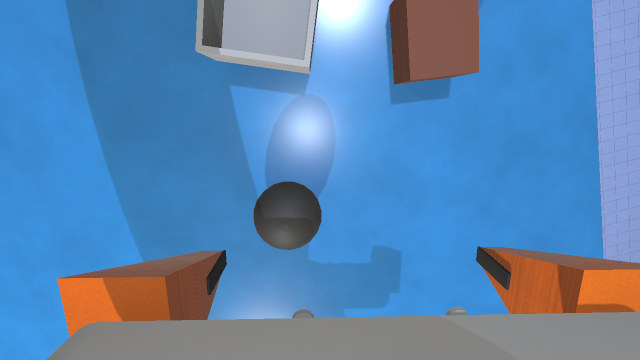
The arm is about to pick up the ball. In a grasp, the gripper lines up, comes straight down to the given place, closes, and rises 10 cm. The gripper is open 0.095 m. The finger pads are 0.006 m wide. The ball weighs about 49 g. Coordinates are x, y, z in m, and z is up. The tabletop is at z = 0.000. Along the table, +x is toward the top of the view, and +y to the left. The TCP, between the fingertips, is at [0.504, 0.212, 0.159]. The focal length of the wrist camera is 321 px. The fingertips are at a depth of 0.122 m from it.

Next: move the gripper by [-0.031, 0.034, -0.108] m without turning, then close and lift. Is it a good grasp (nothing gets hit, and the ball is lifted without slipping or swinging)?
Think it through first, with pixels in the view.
Open fingertips: [221, 227] and [351, 225]
Their height above the table: 0.050 m
Way in: clear.
The fingers overlap it by 0.004 m from their tips.
They meet a corner or a slope.
That's too steep for friction to hold.
Answer: No
